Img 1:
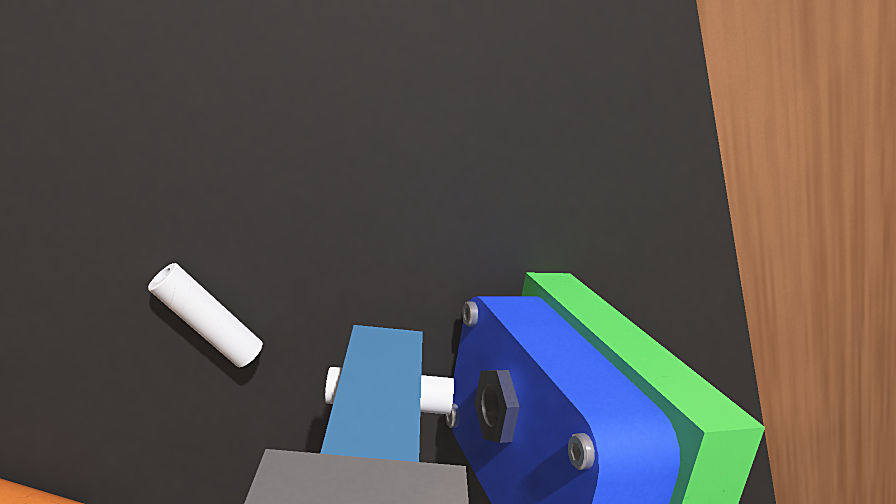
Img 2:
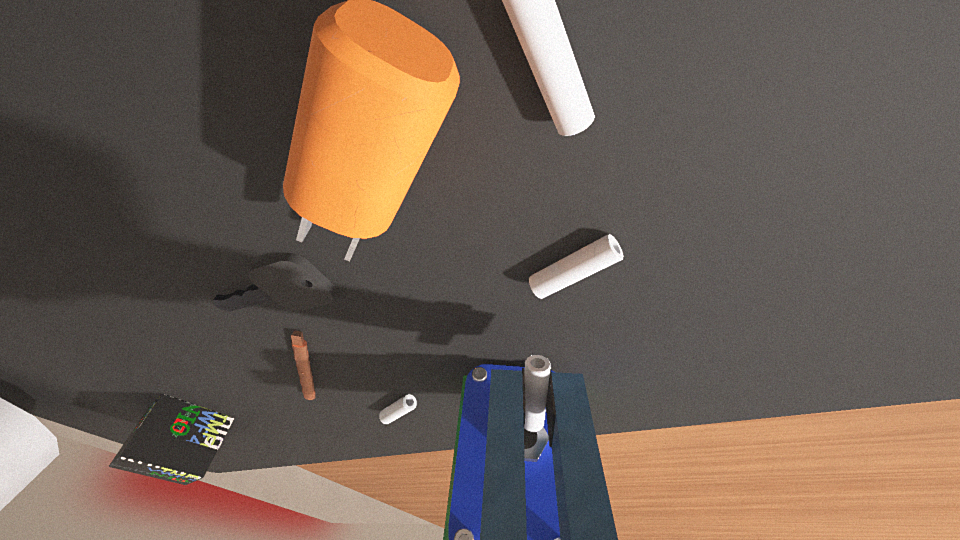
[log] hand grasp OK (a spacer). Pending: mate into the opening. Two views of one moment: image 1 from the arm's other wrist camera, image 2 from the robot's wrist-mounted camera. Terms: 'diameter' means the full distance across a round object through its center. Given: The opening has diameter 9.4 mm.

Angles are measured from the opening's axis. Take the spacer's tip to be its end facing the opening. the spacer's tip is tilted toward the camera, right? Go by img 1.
yes
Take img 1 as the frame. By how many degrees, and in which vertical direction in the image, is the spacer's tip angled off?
8° down
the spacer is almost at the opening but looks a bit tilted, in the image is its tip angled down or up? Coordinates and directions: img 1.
its tip is angled down.
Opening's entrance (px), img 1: (489, 405)
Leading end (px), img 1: (451, 396)
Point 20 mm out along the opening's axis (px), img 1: (406, 410)
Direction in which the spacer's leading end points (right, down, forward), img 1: [0.99, 0.10, 0.06]
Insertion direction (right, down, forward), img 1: [0.94, 0.03, 0.35]
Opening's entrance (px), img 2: (524, 435)
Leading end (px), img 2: (532, 421)
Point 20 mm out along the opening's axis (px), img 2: (529, 413)
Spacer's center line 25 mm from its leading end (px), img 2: (537, 369)
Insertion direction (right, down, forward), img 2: [0.00, 0.68, 0.74]
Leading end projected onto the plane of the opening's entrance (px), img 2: (529, 431)
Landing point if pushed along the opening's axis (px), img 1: (488, 394)
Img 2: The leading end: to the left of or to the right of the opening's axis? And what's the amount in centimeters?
Right, 0.1 cm
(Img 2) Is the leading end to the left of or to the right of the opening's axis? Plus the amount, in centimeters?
Right, 0.1 cm
